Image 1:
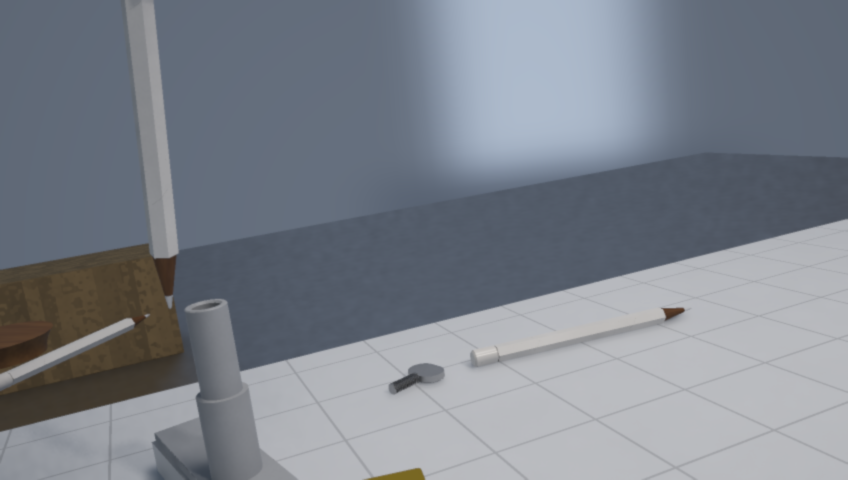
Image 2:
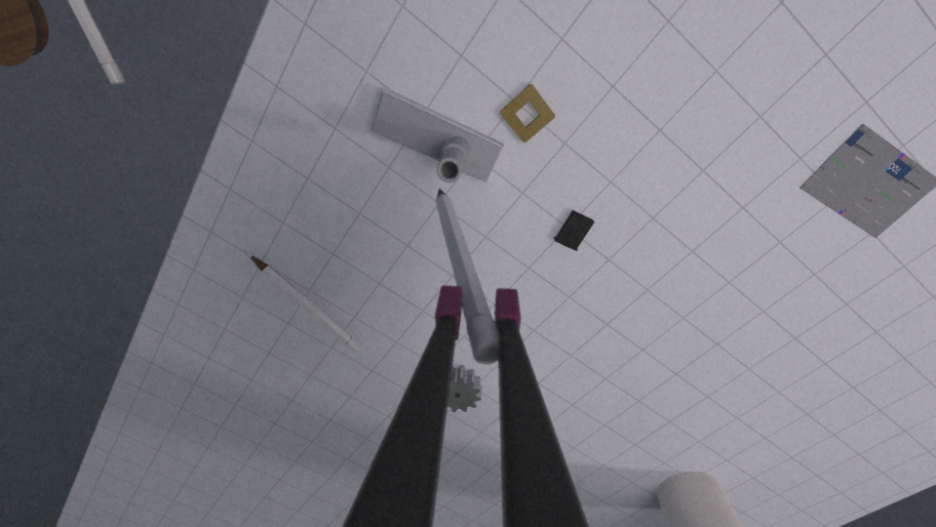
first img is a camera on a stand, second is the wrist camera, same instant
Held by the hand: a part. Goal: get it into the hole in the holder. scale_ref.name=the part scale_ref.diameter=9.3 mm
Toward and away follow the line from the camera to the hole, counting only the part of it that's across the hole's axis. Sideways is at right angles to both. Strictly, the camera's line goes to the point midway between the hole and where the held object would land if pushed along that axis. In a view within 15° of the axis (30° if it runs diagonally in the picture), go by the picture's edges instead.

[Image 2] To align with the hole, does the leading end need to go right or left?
Right
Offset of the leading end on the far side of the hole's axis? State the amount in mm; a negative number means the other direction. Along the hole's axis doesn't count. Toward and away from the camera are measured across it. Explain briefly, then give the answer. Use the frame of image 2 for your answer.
Image 2: leading end at (439, 188), hole at (449, 170)
Image 1: leading end at (170, 307), hole at (205, 305)
Let g be the gap along the axis, d the offset away from image 2's camera, and s the offset to the right in image 2
s ≈ -1.3 mm
In image 2 it looks 12.0 mm out along the axis: 0.25 g + 0.97 d + 0.01 s = 12.0
In image 1 it looks 1.4 mm out along the axis: 0.97 g - 0.07 d - 0.23 s = 1.4
Solving: g = 2.0 mm, d = 11.9 mm
Answer: +11.9
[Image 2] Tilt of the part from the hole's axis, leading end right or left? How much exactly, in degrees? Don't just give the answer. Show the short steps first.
Leading end at (439, 188)
50 mm back along its center line: (450, 225)
If it were straight, that would be at (427, 218)
The difference has a component of 24.2 px right
At about 2.1 px/mm, that's 24.2 / 2.1 = 11.5 mm
Its tail end leans asin(11.5 / 50) = 13° that way, so its leading end points left
Answer: 13° left
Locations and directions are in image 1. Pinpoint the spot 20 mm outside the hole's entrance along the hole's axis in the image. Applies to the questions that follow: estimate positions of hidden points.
(195, 250)
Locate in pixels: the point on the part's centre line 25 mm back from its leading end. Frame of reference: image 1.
(162, 240)
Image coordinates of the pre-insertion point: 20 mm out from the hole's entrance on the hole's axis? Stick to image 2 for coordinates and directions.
(445, 179)
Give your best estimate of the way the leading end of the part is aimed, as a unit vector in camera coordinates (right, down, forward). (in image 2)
[-0.17, -0.52, 0.84]
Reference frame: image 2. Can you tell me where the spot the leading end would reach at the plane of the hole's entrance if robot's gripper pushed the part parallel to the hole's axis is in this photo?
(439, 187)
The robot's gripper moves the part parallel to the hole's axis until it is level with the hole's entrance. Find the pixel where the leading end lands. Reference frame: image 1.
(171, 313)
